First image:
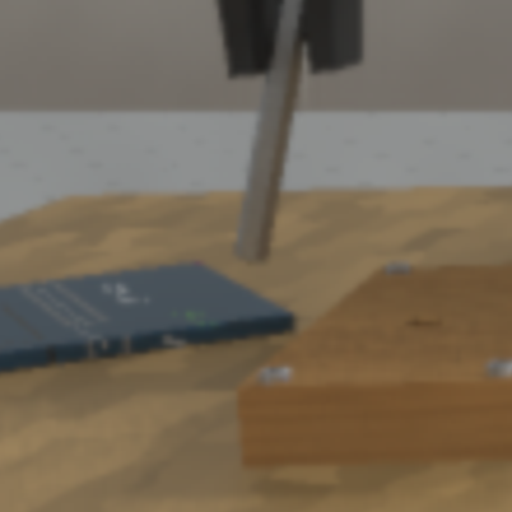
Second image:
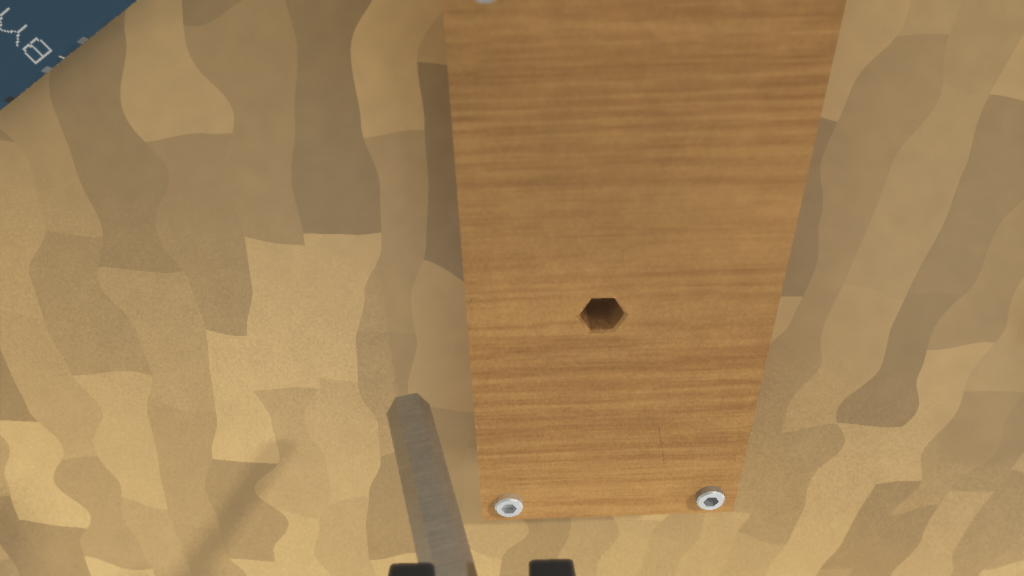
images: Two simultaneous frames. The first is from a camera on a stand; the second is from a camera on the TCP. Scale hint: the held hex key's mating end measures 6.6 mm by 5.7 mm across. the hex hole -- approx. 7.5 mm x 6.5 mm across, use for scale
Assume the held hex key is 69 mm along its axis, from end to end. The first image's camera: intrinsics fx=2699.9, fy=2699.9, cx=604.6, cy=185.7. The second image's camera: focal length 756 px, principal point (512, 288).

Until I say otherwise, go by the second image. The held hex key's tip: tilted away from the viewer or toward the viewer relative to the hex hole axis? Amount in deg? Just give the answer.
0°

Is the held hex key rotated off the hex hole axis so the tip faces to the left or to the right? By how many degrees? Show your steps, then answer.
Tip at (407, 407)
20 mm back along its center line: (432, 509)
If it were straight, that would be at (393, 515)
The difference has a component of 38.6 px to the right
At about 7.62 px/mm, that's 38.6 / 7.62 = 5.1 mm
Its tail end leans asin(5.1 / 20) = 15° that way, so its tip points to the left
=> left, 15°

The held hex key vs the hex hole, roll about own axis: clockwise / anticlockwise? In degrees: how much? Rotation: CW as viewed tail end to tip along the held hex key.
0°

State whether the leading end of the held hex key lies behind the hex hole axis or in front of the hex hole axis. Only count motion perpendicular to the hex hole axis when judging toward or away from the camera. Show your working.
The second image: tip at (407, 407), hex hole at (602, 315)
The first image: tip at (250, 259), hex hole at (424, 322)
Let g be the gap along the axis, d the offset away from the second image's camera, and s the offset to the right in the second image
s ≈ -31.1 mm
In the second image it looks 8.2 mm out along the axis: 0.62 g + 0.77 d + 0.16 s = 8.2
In the first image it looks 14.2 mm out along the axis: 0.98 g - 0.19 d - 0.04 s = 14.2
Solving: g = 14.3 mm, d = 5.6 mm
=> behind

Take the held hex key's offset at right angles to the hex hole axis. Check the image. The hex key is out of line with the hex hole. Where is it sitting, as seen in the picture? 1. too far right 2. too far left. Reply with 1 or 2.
2

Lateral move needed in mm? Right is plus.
31.1 mm

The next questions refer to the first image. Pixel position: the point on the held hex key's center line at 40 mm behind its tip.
(287, 51)

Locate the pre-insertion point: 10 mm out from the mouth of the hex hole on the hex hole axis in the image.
(420, 269)

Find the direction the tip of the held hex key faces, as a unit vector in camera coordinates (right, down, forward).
[-0.19, 0.97, 0.17]

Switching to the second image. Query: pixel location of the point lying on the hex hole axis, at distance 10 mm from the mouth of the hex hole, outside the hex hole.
(610, 355)

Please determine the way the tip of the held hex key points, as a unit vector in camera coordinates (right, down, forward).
[-0.27, -0.55, 0.79]

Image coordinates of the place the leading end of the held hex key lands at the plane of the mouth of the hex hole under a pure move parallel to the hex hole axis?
(415, 347)

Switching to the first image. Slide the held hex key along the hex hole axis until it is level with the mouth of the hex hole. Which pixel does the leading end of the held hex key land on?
(256, 333)
